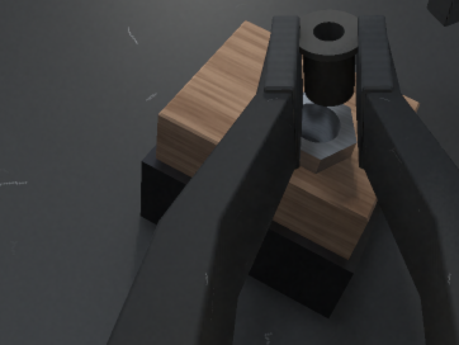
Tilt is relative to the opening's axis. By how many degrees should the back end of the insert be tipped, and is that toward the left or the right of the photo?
14°, toward the right.
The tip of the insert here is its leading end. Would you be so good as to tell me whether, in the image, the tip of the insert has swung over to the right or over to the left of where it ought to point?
It has swung 14° over to the right.
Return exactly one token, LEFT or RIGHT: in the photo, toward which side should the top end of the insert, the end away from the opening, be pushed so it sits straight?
RIGHT
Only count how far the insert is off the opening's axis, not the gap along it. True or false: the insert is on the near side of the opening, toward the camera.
True
